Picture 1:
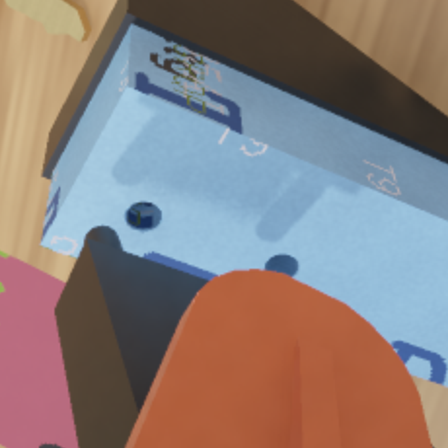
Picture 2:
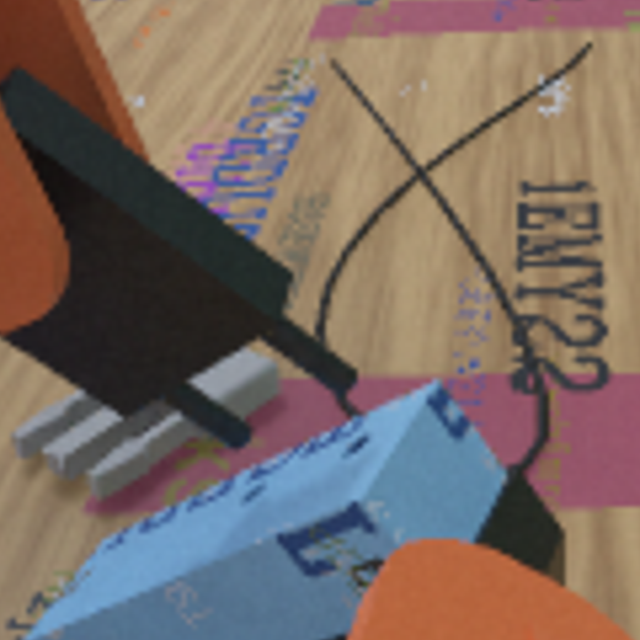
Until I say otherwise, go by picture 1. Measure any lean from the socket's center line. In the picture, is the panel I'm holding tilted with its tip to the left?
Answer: Yes

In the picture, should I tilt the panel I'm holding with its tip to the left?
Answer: No

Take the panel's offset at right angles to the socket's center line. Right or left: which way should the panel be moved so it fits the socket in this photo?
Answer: right

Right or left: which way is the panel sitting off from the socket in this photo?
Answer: left

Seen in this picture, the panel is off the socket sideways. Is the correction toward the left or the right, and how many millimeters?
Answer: Toward the right, 4.7 mm

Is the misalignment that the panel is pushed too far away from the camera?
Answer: No

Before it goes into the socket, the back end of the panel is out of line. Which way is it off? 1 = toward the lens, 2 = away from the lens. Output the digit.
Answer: 1

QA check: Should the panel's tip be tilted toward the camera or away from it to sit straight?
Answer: The tip should be tilted 18° toward the camera.

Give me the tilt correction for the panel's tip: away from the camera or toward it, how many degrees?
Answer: Toward the camera, 18°
